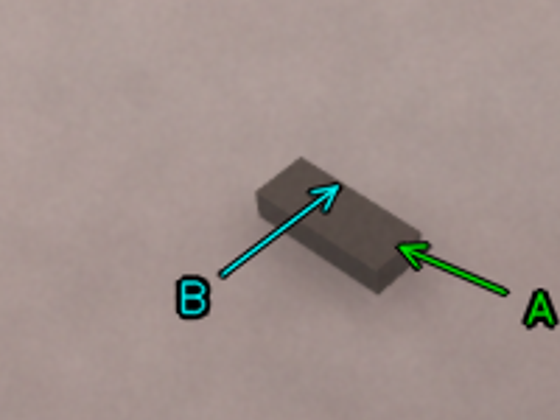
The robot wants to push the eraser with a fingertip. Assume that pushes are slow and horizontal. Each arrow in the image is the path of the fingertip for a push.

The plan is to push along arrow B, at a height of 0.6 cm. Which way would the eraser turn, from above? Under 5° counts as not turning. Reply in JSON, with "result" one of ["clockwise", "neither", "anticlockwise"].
{"result": "clockwise"}
